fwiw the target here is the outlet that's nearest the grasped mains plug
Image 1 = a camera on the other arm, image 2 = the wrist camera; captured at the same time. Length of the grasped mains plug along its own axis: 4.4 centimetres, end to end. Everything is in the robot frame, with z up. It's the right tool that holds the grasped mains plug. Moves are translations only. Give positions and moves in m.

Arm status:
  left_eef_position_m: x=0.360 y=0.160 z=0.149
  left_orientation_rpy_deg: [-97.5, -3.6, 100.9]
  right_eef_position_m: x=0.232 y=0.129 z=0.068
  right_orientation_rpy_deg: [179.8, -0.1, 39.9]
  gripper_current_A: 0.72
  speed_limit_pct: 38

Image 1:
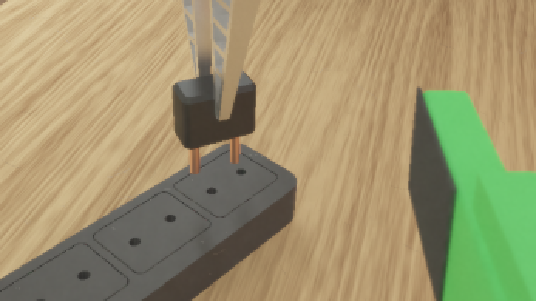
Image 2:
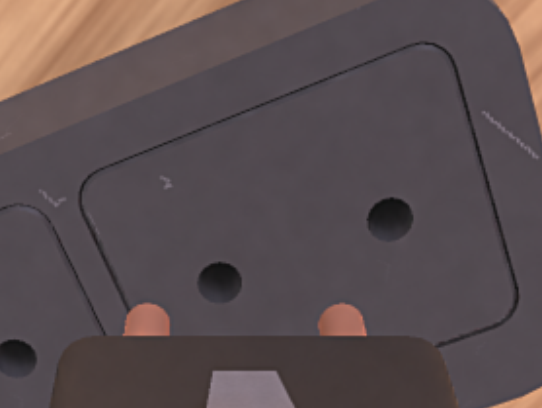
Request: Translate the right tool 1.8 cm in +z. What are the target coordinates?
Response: x=0.232 y=0.129 z=0.086

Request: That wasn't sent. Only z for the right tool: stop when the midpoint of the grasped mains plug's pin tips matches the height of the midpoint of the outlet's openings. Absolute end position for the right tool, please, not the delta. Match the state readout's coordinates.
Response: x=0.232 y=0.129 z=0.056
